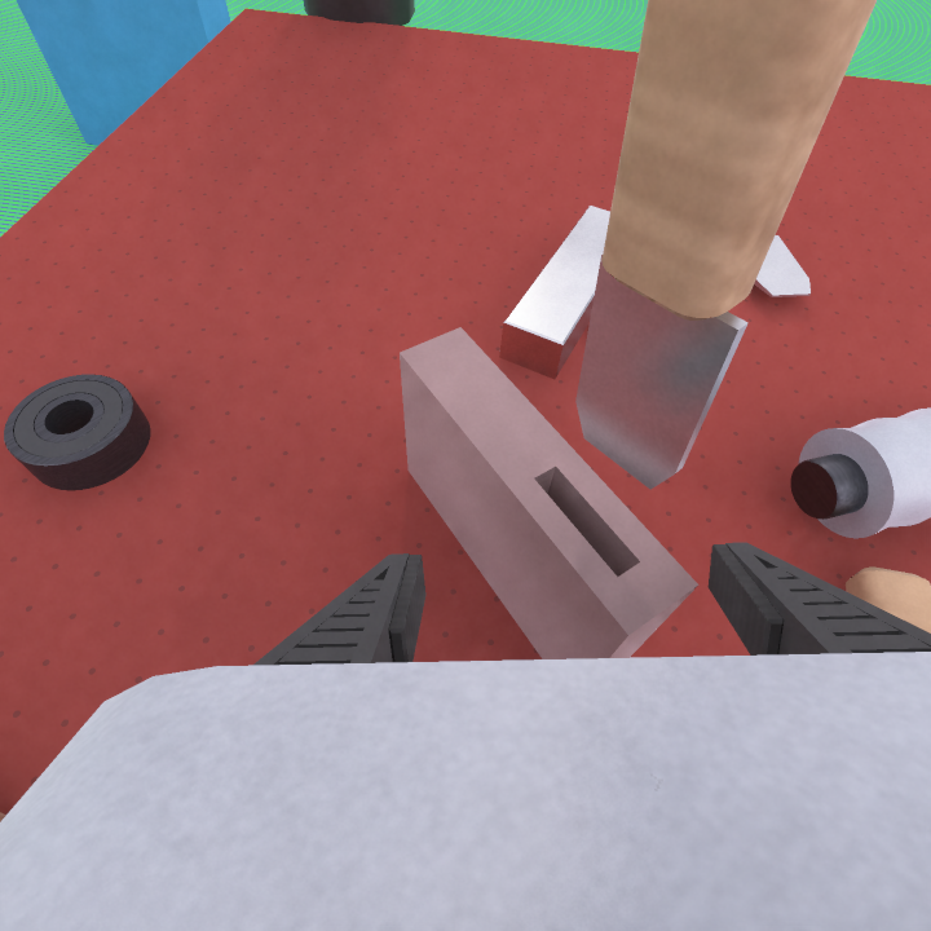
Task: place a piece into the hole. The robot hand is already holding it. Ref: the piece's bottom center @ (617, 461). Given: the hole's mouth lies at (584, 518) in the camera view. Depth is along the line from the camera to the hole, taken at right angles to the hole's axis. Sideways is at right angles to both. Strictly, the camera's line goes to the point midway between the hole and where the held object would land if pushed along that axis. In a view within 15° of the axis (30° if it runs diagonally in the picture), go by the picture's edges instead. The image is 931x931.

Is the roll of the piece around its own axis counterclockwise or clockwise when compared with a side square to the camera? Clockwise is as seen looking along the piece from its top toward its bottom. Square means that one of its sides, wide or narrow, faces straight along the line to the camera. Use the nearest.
Clockwise
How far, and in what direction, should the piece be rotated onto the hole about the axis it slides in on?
7 degrees clockwise
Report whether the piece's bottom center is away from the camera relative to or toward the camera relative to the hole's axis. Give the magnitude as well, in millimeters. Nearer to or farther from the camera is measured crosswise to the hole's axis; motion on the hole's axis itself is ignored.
Away, 6.4 mm
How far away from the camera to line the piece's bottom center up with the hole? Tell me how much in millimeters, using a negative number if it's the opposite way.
-6.4
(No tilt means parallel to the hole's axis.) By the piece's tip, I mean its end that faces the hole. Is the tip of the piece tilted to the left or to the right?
The tip is tilted to the right.
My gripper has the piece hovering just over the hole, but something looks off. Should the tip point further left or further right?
Further left.
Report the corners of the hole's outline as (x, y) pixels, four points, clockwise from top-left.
(533, 478), (555, 466), (640, 561), (617, 577)
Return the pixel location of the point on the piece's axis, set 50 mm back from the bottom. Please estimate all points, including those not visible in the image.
(701, 182)
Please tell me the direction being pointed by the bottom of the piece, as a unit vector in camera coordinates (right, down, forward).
[0.03, 0.60, 0.80]
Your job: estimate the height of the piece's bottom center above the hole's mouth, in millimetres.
11.7 mm
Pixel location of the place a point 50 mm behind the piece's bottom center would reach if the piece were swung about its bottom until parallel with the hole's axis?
(739, 193)
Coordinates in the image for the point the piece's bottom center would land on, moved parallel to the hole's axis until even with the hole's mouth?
(602, 496)
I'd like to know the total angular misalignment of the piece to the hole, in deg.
5°
